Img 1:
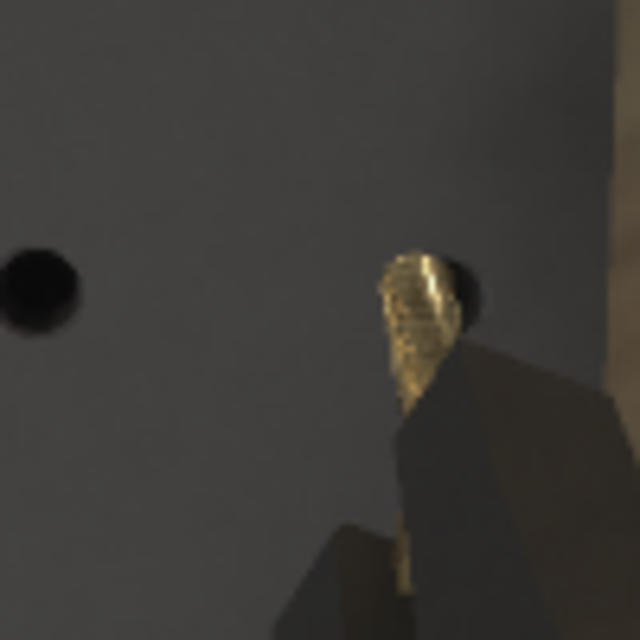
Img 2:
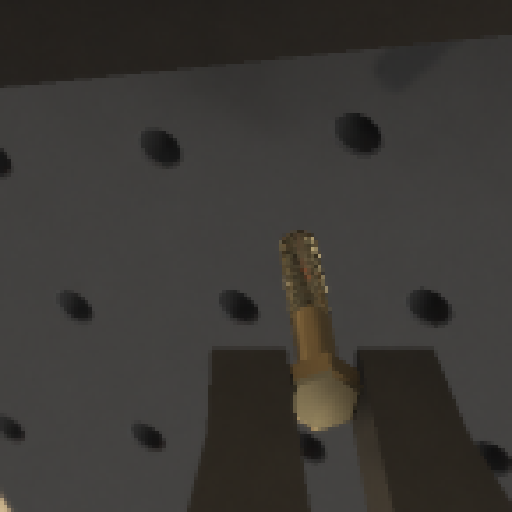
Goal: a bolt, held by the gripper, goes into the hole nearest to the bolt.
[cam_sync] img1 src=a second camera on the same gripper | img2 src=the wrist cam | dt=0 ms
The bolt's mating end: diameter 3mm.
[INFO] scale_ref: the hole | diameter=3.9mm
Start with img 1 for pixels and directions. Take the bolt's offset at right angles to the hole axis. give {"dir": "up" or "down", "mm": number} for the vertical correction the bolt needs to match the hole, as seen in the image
{"dir": "down", "mm": 2}

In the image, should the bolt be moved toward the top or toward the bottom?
Bottom

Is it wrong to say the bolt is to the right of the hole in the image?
Yes

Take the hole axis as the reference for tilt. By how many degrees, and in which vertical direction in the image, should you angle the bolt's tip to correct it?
29° down

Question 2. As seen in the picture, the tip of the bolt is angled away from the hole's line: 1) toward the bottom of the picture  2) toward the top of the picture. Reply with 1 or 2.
2

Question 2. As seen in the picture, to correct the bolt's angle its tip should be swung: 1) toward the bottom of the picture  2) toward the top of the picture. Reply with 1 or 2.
1
